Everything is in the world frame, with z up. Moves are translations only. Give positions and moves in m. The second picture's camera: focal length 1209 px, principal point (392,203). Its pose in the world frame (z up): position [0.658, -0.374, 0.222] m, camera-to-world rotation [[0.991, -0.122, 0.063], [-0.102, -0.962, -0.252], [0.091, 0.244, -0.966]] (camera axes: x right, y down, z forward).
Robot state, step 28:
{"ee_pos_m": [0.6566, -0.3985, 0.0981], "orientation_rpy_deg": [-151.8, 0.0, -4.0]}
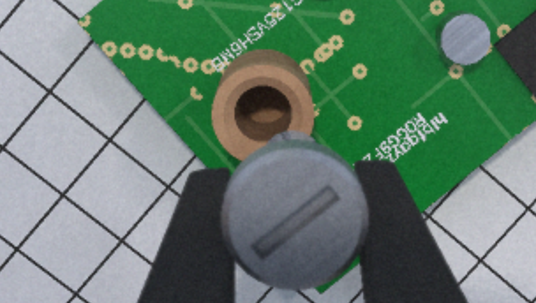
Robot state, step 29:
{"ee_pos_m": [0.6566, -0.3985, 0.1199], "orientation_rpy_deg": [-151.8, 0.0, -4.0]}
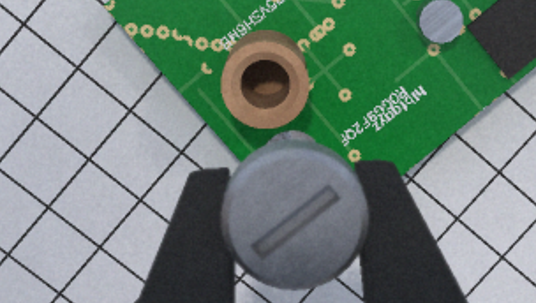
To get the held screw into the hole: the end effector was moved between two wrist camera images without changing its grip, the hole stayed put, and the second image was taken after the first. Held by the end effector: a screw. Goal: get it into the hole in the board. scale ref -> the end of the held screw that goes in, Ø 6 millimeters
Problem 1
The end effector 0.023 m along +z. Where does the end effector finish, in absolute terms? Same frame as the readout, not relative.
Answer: [0.6566, -0.3985, 0.1429]
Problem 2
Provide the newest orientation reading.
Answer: [-151.8, 0.0, -4.0]
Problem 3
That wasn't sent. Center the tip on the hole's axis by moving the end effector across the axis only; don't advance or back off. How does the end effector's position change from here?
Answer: [-0.0028, 0.0016, 0.0000]
